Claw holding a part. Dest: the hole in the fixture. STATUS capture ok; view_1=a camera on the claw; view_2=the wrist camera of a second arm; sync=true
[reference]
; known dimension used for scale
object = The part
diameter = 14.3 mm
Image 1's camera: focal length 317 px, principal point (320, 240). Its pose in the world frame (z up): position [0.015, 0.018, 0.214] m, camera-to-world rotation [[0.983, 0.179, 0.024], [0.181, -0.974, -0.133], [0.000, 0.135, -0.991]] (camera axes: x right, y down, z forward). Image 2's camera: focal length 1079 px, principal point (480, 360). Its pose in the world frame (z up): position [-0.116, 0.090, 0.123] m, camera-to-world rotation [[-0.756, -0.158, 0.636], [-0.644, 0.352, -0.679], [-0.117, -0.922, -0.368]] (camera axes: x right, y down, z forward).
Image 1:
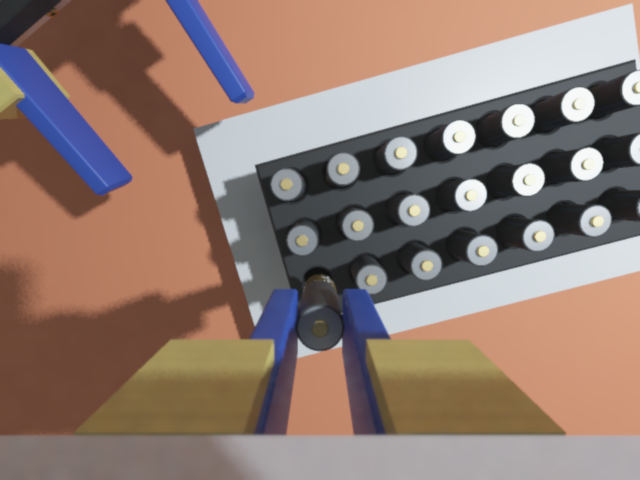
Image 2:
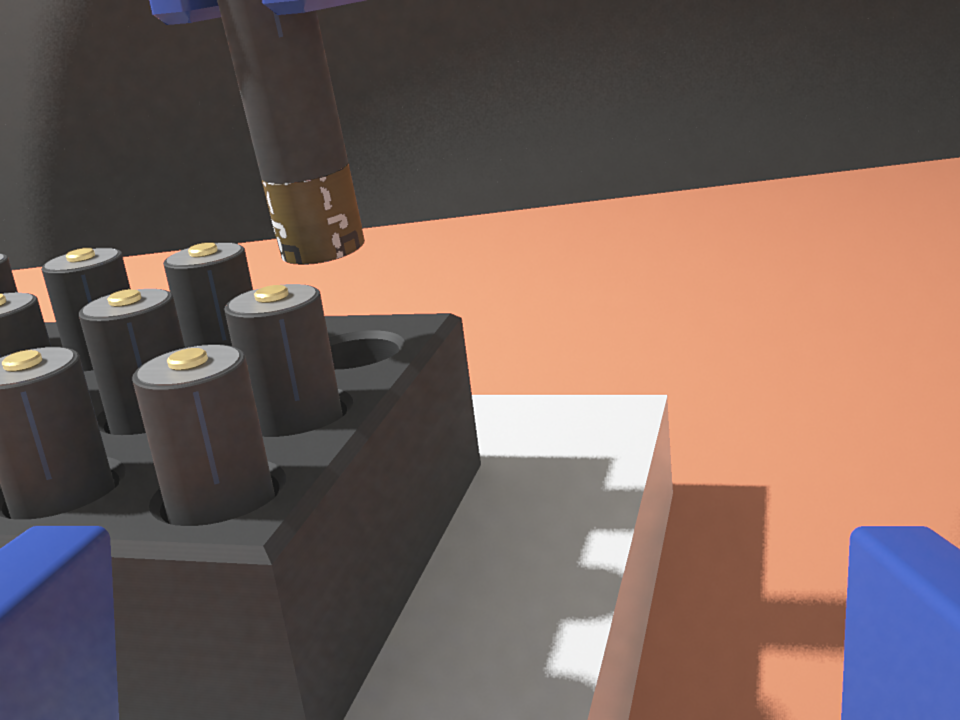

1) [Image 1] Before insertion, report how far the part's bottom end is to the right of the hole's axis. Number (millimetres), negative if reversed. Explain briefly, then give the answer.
Tip at (319, 289), hole at (317, 282)
Gap along the axis ≈ 18.6 mm
Pushed straight in, it lands at (319, 279)
Its miss has a component of 2.0 px to the right
Scale that way ≈ 1.97 px/mm
Offset = 2.0 / 1.97 = 1.0 mm
=> 1.0
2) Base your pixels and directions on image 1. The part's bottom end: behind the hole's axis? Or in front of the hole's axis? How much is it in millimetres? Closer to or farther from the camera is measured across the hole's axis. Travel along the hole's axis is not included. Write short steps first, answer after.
Image 1: tip at (319, 289), hole at (317, 282)
Image 2: tip at (323, 250), hole at (353, 349)
Let g be the gap along the axis, d the offset away from image 1's camera, and s the offset to the right in image 1
s ≈ 1.0 mm
In image 1 it looks 3.1 mm out along the axis: 0.27 g + 0.96 d - 0.01 s = 3.1
In image 2 it looks 17.2 mm out along the axis: 0.94 g + 0.26 d + 0.22 s = 17.2
Solving: g = 18.6 mm, d = -2.0 mm
=> In front, 2.0 mm
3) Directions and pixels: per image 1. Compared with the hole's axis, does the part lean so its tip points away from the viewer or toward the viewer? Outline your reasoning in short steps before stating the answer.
Tip at (319, 289)
50 mm back along its center line: (320, 328)
If it were straight, that would be at (319, 339)
The difference has a component of 11.5 px toward the viewer
At about 3.26 px/mm, that's 11.5 / 3.26 = 3.5 mm
Its rear end leans asin(3.5 / 50) = 4° that way, so its tip points away from the viewer
=> Away
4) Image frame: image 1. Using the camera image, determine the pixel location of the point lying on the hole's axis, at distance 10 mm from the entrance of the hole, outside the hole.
(317, 288)
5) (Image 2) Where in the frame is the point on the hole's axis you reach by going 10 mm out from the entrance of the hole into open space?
(343, 295)
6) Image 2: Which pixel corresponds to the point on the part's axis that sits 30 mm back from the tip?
(282, 71)
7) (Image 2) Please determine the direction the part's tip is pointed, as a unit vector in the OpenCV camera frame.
[0.15, 0.89, 0.42]
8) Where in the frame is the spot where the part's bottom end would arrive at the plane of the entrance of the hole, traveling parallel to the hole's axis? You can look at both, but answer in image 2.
(341, 352)
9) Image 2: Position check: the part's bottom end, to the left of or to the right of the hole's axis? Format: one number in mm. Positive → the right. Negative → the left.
-2.1
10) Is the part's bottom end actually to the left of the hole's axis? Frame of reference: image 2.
Yes
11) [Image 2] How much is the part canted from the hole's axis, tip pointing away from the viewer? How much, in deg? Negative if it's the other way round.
3
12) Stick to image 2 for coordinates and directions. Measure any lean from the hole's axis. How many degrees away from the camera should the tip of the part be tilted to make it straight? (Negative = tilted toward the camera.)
-3°
